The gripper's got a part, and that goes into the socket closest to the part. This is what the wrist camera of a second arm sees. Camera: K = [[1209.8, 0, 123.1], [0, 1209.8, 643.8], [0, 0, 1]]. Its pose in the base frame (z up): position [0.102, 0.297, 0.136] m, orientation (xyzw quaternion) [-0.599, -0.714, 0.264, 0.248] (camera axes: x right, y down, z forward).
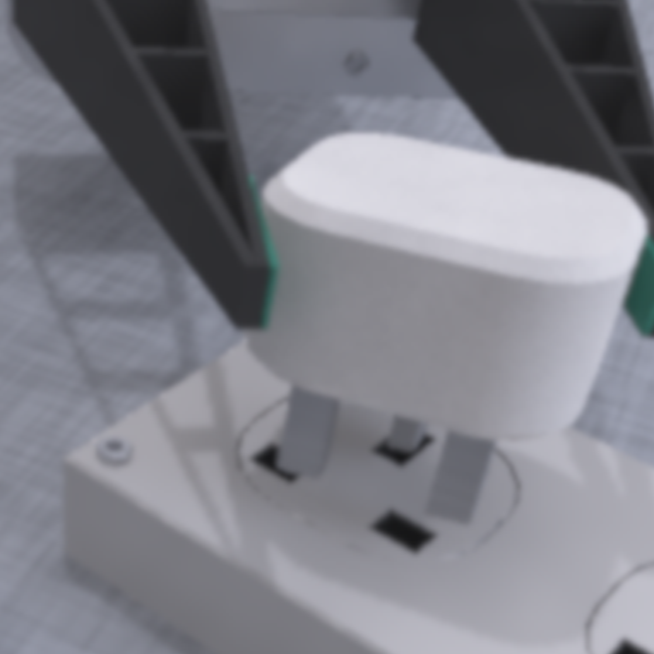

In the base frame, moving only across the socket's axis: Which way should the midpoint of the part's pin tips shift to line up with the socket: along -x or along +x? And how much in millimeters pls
3 mm -x
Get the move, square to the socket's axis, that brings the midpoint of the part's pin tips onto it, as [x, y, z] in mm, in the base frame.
[-2.7, -1.8, 0.0]
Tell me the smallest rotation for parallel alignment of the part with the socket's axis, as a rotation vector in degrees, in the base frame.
[0, 7, 0]
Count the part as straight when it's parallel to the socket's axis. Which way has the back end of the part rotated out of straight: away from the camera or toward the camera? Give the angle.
Away from the camera, 7°
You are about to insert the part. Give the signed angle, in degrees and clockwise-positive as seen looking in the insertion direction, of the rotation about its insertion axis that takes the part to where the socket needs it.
+16°
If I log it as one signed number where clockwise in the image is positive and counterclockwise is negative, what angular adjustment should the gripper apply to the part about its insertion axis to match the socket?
16°
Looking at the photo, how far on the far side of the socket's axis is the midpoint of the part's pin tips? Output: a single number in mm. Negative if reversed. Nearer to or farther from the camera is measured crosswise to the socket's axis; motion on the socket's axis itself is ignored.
-2
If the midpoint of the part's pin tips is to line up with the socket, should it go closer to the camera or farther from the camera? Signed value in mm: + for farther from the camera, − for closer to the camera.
+2
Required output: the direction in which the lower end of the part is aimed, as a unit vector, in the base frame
[0.13, -0.01, -0.99]
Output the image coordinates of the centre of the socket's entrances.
(376, 466)
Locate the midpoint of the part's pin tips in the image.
(392, 461)
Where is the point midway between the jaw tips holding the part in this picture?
(467, 303)
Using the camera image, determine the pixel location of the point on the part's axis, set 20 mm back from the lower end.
(423, 336)
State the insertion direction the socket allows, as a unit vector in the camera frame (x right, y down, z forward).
[-0.04, 0.67, 0.74]
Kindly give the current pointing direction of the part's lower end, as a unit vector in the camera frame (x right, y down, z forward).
[-0.07, 0.76, 0.64]
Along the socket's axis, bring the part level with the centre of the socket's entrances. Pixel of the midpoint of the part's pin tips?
(388, 479)
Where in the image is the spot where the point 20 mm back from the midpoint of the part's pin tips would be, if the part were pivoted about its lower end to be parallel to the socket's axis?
(422, 345)
